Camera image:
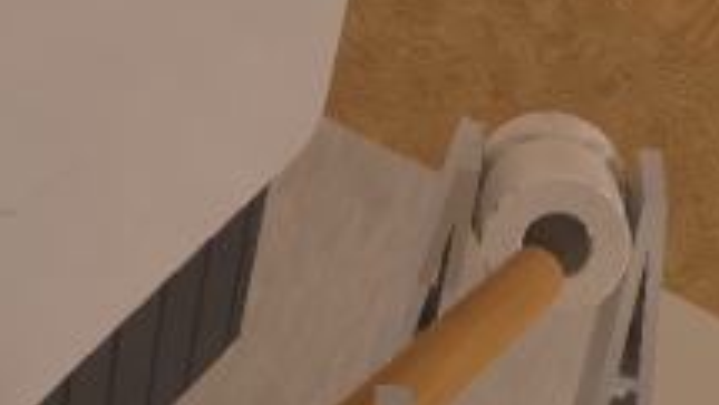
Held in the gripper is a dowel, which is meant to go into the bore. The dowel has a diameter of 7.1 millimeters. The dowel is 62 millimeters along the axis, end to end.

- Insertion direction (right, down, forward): [-0.02, -0.36, 0.93]
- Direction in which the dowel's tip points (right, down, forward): [0.38, -0.34, 0.86]
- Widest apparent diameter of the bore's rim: 70 px
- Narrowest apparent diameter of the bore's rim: 66 px
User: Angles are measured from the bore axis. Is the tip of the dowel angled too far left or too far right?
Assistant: Too far right
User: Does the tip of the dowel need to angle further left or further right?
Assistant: Further left
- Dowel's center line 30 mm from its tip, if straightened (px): [550, 377]
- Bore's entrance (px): [556, 246]
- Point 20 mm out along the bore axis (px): [566, 306]
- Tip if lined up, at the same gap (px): [561, 274]
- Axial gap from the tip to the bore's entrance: 9.9 mm
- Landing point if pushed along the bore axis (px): [533, 245]
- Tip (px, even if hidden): [536, 273]
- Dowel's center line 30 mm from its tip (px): [433, 369]
